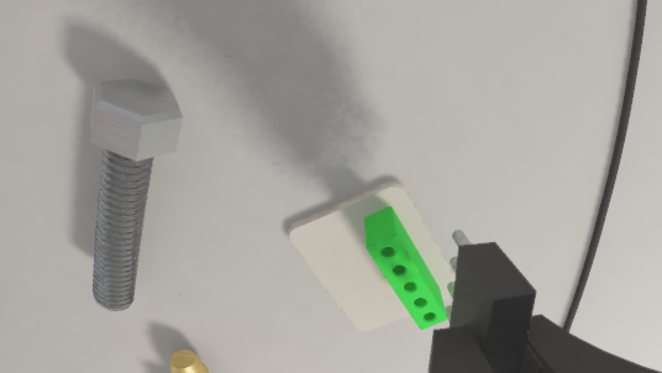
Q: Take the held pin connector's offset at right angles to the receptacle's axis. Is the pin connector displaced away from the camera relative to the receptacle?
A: No
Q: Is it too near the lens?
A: Yes
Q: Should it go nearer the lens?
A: No
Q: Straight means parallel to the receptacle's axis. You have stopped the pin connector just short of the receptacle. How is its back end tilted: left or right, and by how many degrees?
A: Right, 5°
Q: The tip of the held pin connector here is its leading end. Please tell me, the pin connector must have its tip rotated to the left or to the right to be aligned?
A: To the right.
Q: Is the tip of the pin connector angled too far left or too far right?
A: Too far left
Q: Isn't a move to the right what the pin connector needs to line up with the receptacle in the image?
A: No
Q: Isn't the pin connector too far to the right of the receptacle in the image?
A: Yes
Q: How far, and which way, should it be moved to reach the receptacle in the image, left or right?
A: 12 mm left
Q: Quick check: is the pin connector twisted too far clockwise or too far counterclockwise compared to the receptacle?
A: clockwise
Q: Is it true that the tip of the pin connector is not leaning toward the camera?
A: Yes
